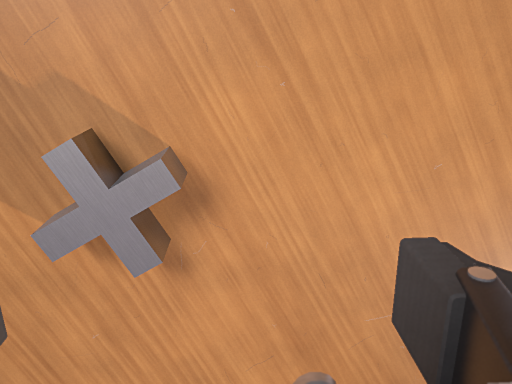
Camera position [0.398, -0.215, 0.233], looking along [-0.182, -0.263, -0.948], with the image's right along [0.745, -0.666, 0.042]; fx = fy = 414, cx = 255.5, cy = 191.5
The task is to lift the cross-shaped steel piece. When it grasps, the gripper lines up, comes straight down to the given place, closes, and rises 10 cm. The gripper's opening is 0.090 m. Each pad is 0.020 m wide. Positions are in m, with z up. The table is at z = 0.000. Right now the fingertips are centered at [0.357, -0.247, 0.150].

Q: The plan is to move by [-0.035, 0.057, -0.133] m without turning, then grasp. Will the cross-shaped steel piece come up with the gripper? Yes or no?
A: No

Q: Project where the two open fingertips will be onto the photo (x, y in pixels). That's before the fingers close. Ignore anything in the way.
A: [6, 120] and [184, 117]
